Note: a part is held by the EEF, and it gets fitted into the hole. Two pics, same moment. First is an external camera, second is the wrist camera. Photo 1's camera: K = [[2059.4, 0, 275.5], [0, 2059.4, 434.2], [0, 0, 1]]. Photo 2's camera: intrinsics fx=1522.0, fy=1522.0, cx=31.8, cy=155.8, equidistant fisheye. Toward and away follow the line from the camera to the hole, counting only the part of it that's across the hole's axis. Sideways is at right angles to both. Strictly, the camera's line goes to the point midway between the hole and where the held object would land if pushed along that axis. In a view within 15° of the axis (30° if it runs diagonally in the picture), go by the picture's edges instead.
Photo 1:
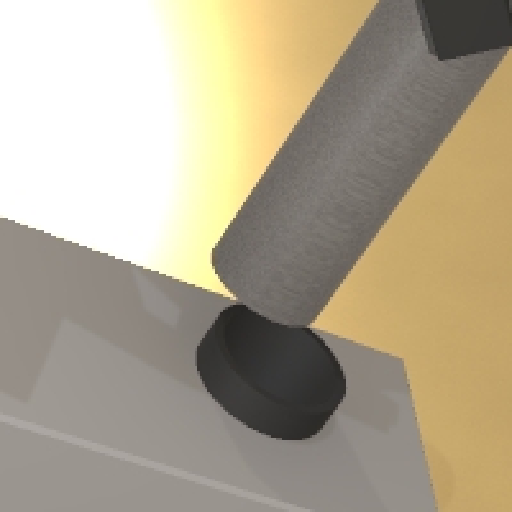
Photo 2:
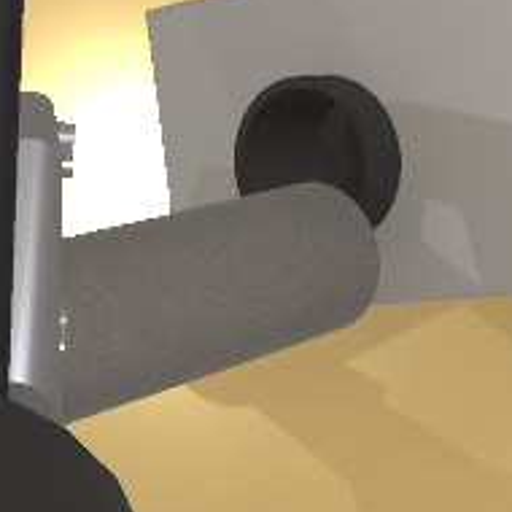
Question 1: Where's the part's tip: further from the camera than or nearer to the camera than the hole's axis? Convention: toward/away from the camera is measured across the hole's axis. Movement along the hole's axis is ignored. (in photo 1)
further

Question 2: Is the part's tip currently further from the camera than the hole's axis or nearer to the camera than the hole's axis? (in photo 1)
further

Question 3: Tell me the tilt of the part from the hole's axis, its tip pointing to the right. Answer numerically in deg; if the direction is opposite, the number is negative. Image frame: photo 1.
0

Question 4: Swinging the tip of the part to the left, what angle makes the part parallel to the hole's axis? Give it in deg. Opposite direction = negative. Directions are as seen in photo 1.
0

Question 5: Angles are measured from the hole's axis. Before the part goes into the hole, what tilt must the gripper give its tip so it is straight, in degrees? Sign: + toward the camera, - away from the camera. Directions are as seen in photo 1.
-4°
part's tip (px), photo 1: (265, 283)
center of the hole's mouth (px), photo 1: (281, 357)
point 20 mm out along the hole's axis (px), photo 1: (343, 270)
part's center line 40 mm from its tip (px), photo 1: (394, 96)
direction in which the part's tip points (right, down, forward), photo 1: [-0.51, 0.69, 0.51]
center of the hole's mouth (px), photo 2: (301, 163)
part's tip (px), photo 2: (317, 257)
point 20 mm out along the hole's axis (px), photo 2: (211, 173)
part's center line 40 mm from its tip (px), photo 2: (113, 315)
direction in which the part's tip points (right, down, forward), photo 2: [0.74, -0.13, 0.66]
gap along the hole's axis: 3.7 mm
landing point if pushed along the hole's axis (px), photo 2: (333, 254)
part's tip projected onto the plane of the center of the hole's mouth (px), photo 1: (254, 298)

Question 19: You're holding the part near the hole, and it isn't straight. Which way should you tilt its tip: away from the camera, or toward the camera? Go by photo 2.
away

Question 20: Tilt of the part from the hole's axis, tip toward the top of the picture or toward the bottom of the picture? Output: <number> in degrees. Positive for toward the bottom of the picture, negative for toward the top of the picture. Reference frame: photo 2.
-4

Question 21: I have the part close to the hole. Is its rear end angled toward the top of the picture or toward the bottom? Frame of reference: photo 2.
Bottom
